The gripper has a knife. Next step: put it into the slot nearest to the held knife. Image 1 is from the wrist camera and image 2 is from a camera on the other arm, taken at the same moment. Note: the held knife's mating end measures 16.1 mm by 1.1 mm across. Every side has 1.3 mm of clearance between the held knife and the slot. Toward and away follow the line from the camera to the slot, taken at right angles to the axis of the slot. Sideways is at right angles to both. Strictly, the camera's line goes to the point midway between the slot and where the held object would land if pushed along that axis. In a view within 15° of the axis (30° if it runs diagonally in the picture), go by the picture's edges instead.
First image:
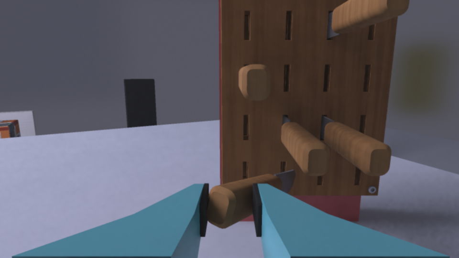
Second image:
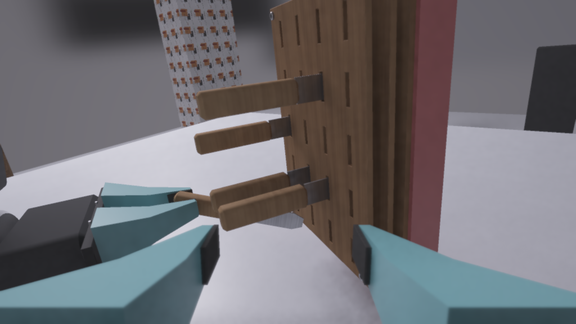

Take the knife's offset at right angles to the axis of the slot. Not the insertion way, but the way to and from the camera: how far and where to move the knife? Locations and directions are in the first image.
3.1 mm closer to the camera
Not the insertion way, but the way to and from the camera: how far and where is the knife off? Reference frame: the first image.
3.1 mm too far from the camera
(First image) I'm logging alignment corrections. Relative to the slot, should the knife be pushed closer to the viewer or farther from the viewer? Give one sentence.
It should be pushed closer to the viewer.
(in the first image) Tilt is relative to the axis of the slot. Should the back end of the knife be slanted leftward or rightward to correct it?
It should be slanted rightward.
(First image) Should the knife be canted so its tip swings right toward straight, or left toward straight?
Left
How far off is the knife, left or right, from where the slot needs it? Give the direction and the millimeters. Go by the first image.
4.7 mm right
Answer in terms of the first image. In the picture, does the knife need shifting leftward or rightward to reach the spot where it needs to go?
It needs shifting leftward.
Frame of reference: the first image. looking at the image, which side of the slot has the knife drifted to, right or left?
right
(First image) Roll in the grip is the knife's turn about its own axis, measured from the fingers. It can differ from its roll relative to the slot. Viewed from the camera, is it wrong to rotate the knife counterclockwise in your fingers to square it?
No
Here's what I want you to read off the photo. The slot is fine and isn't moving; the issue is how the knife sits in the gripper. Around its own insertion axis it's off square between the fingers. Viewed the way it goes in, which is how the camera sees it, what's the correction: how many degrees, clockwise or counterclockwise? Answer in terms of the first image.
16 degrees counterclockwise
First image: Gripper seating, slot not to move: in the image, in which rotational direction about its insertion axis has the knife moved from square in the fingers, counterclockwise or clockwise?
Clockwise
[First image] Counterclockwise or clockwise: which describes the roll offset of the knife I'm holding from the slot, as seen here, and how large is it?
Clockwise, 12°.
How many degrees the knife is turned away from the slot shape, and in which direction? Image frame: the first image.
12° clockwise
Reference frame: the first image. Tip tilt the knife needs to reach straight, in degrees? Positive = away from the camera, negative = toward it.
-27°
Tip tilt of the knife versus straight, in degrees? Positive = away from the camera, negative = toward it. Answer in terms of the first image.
+27°
